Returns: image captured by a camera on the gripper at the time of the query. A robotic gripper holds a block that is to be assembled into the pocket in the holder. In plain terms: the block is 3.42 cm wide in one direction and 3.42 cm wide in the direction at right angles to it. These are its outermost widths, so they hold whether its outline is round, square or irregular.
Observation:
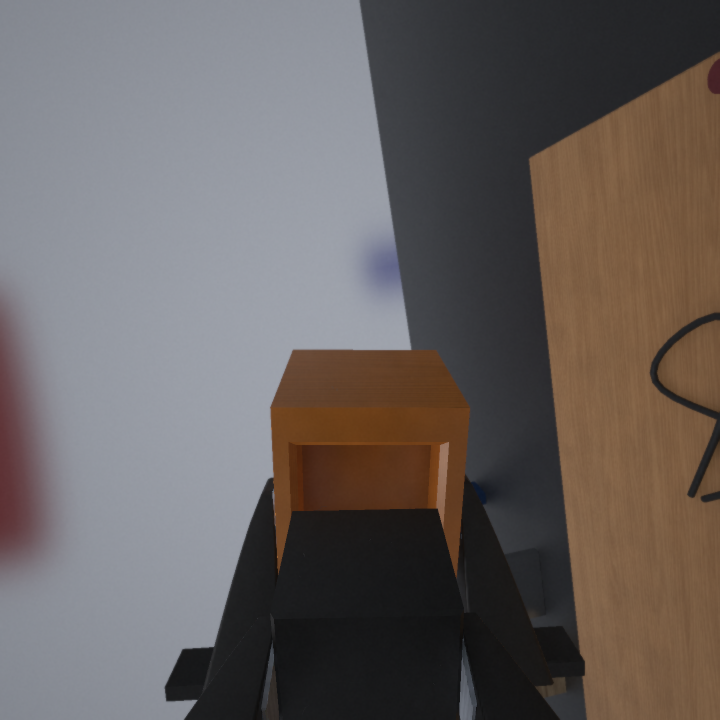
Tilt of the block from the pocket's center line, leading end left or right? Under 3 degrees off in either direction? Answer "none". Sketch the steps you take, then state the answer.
Leading end at x=366, y=568
30 mm back along its center line: x=368, y=677
If it were straight, that would be at x=371, y=678
The difference has a component of 2.6 px left
At about 5.29 px/mm, that's 2.6 / 5.29 = 0.5 mm
Its back end leans asin(0.5 / 30) = 1° that way, so its leading end points right
Answer: none
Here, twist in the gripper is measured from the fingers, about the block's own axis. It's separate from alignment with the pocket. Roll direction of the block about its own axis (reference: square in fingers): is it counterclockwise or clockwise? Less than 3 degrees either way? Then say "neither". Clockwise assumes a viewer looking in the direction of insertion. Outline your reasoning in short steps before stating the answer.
Across its leading end, its midline runs from x=299, y=569 to x=432, y=567
Square in the fingers, that would run from x=299, y=569 to x=432, y=567
So it's rolled about 0°
Answer: neither
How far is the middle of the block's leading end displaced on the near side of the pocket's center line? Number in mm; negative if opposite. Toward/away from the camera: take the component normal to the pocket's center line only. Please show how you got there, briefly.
Leading end at x=366, y=568, pocket at x=367, y=511
Gap along the axis ≈ 21.8 mm
Pushed straight in, it lands at x=363, y=516
Its miss has a component of 4.4 px to the far side
Scale that way ≈ 3.01 px/mm
Offset = 4.4 / 3.01 = 1.5 mm
Answer: -1.5
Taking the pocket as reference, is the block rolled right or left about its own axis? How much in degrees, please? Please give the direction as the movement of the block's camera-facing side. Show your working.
Across its leading end, its midline runs from x=299, y=569 to x=432, y=567
Matched to the pocket, that would run from x=299, y=568 to x=432, y=568
So it's rolled about 2° left
Answer: 2 degrees left
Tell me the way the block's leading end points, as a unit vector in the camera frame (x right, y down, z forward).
[0.00, -0.29, 0.96]
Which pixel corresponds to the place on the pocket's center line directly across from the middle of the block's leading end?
x=370, y=563
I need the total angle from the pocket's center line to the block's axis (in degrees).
1
